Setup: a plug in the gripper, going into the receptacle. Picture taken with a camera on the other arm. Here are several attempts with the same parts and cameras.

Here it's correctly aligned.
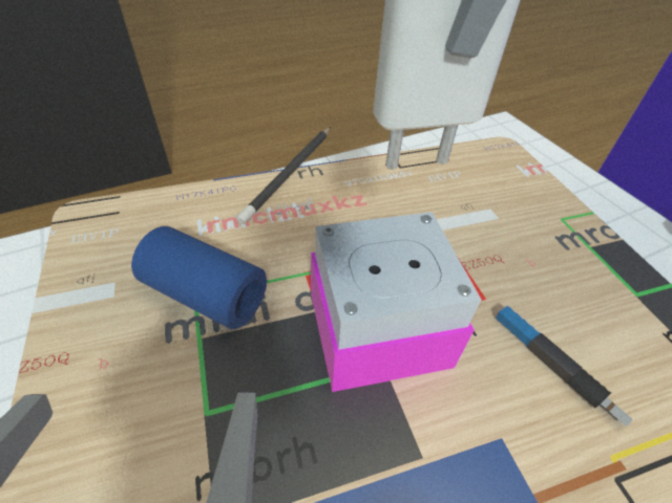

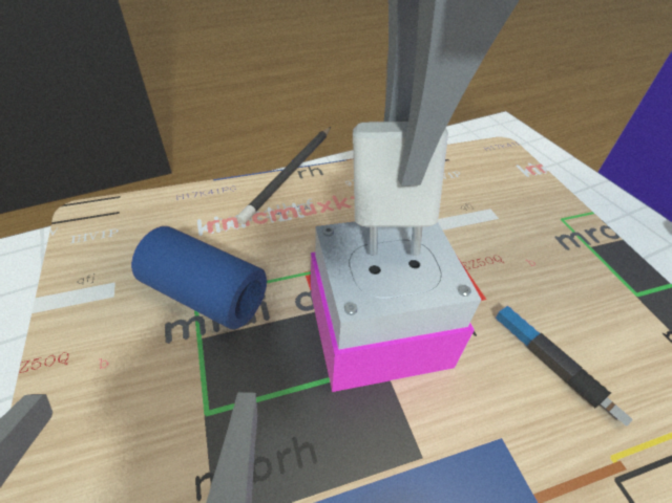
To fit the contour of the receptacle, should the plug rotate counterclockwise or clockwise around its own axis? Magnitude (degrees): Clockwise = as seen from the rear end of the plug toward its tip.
16 degrees counterclockwise
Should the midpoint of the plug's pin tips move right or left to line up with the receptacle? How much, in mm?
2 mm right
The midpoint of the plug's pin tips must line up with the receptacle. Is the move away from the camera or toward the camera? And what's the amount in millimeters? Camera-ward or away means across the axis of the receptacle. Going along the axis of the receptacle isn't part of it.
3 mm toward
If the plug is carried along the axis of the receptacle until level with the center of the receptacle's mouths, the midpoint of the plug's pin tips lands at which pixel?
(392, 261)
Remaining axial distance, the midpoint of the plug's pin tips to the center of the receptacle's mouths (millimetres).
5 mm

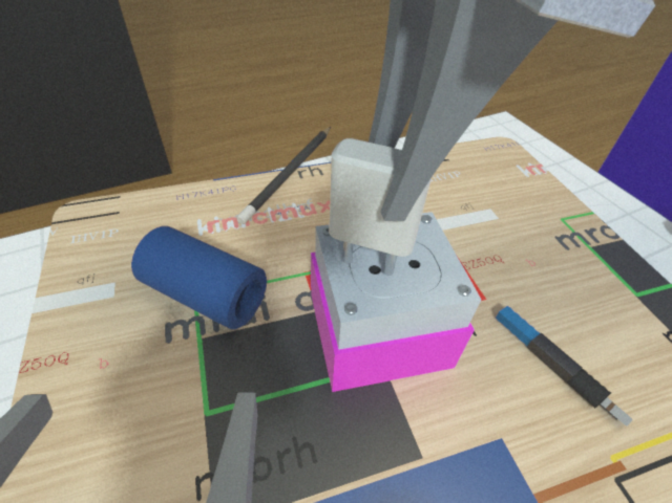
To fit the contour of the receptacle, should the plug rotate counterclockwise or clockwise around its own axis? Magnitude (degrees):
31 degrees counterclockwise
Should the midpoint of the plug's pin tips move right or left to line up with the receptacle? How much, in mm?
12 mm right
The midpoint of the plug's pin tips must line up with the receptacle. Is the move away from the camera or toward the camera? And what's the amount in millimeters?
6 mm away
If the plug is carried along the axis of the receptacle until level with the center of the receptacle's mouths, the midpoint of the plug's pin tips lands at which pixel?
(366, 272)
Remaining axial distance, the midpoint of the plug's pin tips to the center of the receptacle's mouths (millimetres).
4 mm

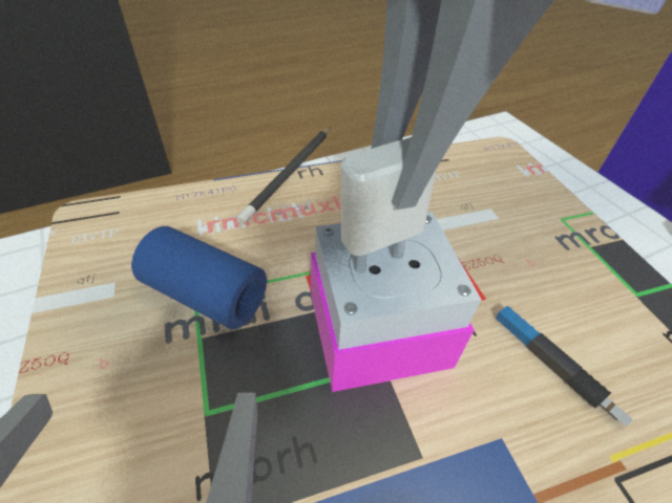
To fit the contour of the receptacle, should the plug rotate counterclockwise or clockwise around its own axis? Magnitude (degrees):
13 degrees clockwise
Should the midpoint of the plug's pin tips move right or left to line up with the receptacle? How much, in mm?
7 mm right
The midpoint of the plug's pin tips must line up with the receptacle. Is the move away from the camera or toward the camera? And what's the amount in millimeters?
3 mm away
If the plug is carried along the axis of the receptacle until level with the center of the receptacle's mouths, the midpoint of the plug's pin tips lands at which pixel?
(378, 269)
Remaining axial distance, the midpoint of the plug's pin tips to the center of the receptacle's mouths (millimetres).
4 mm

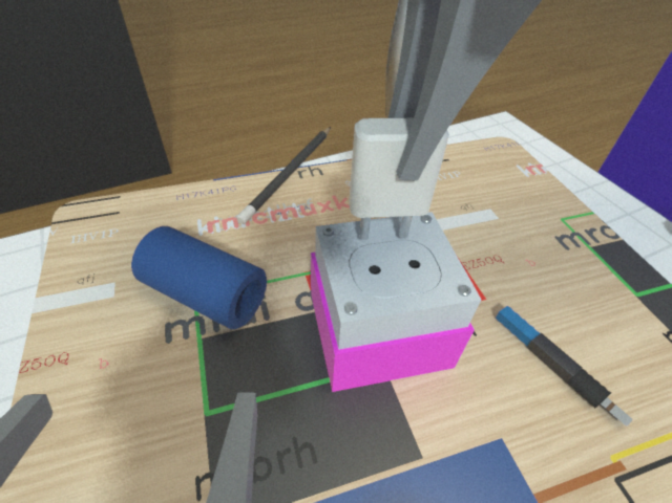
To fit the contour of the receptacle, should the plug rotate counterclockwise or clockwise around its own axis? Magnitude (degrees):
7 degrees counterclockwise
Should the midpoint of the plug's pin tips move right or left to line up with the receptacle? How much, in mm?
8 mm right
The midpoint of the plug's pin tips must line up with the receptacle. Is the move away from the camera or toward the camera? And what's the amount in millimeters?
14 mm toward
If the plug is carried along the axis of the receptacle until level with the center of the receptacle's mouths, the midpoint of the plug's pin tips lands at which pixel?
(382, 243)
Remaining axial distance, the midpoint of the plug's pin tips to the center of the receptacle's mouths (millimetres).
4 mm

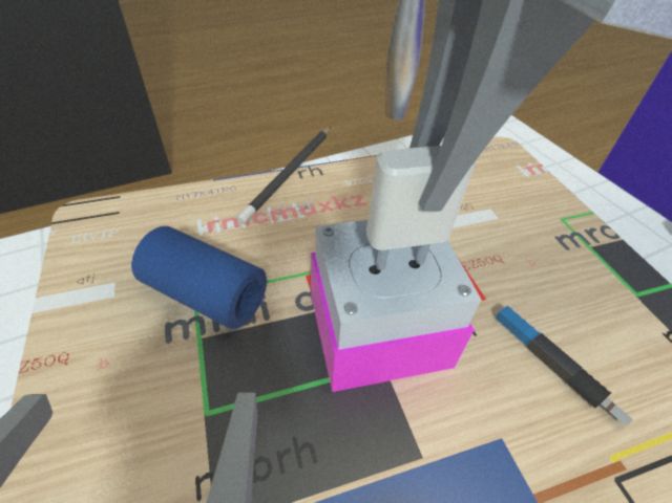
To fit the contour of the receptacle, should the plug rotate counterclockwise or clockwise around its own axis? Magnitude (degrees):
0 degrees
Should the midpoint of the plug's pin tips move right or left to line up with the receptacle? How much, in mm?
2 mm left
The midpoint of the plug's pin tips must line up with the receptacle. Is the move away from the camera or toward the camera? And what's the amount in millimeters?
1 mm toward
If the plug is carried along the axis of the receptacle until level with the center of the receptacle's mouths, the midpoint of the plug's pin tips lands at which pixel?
(400, 266)
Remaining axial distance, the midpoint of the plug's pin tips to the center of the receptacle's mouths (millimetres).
1 mm

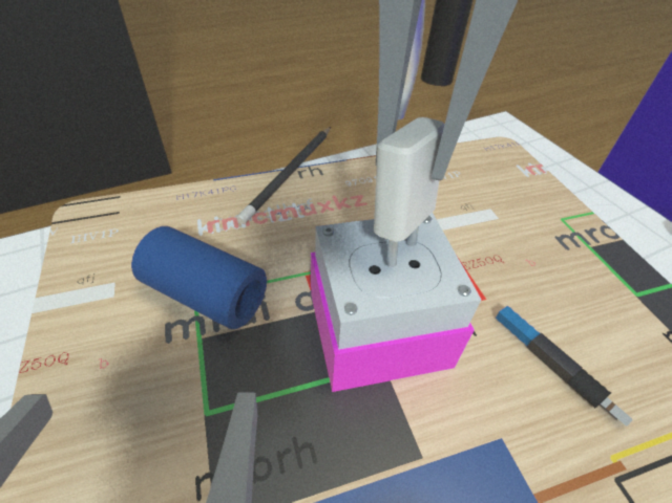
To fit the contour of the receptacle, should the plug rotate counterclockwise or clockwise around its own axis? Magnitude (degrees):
41 degrees clockwise
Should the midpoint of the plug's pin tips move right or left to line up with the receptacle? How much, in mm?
2 mm left
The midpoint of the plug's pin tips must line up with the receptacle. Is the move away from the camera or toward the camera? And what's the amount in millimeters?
6 mm toward
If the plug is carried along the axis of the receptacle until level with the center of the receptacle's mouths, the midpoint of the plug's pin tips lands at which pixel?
(401, 258)
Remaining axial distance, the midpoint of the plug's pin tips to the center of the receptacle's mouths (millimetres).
3 mm

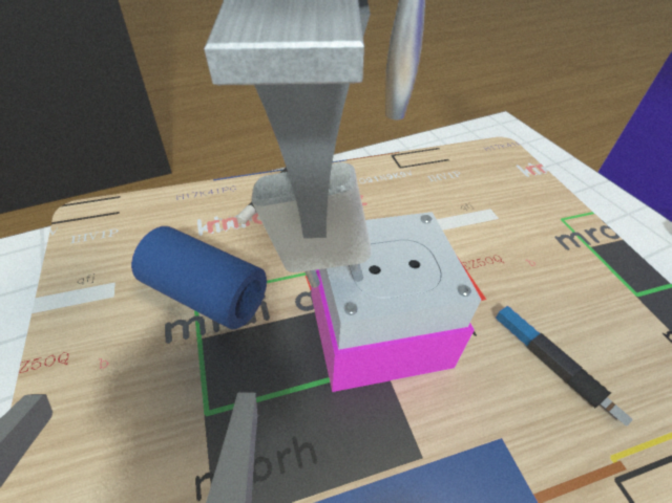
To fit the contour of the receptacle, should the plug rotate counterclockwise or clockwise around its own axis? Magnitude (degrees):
11 degrees counterclockwise
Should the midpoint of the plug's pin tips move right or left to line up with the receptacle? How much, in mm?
24 mm right
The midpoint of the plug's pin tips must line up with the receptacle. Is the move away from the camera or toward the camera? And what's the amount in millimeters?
15 mm away
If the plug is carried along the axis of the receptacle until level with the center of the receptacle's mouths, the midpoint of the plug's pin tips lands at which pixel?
(336, 285)
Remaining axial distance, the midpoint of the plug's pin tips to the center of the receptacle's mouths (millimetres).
3 mm
